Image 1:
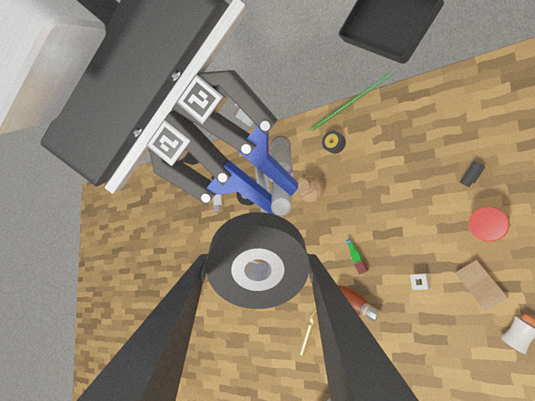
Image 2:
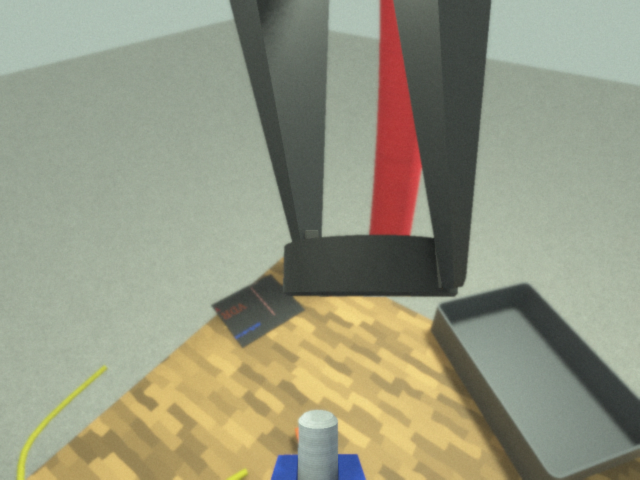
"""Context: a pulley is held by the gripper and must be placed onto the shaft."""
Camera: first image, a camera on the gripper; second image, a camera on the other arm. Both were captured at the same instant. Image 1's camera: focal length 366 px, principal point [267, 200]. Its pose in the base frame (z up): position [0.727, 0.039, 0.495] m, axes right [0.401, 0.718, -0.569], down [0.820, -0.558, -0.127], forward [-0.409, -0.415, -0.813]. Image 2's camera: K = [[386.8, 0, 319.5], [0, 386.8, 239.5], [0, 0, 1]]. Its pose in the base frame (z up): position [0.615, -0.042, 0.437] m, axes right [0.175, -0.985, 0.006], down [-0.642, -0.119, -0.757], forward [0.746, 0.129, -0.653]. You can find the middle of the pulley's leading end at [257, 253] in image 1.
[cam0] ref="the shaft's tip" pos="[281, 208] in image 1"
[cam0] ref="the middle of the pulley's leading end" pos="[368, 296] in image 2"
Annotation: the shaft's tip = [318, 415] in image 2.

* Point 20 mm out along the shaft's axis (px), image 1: [281, 227]
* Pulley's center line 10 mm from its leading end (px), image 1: [257, 267]
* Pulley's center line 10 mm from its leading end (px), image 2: [367, 256]
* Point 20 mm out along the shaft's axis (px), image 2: [318, 333]
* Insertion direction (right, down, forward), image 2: [0.00, 1.00, -0.07]
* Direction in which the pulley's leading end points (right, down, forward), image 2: [-0.01, 0.99, -0.15]
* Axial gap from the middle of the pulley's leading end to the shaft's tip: 29 mm
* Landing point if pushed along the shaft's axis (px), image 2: [369, 419]
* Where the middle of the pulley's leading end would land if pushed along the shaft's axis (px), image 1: [261, 221]

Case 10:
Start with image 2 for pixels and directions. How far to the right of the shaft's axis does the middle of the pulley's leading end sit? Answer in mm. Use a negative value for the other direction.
13

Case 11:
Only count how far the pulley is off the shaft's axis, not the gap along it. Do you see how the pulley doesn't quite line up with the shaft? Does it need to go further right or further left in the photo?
It needs to go further left.

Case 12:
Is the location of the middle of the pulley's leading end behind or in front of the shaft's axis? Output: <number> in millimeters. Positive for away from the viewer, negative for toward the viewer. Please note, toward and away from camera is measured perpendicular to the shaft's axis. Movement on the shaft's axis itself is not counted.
-2

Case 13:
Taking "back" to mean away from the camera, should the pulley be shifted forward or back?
back

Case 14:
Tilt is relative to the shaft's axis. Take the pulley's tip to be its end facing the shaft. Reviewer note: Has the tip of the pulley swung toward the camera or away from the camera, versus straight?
The tip has swung 5° toward the camera.

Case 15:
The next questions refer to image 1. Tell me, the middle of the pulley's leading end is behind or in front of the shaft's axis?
Behind
